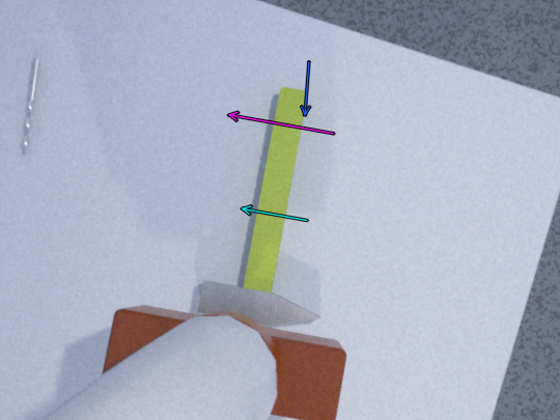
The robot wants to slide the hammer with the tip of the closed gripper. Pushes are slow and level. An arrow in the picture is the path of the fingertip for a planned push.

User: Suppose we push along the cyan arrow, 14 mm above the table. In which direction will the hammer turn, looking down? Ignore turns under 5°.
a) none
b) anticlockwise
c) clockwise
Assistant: b
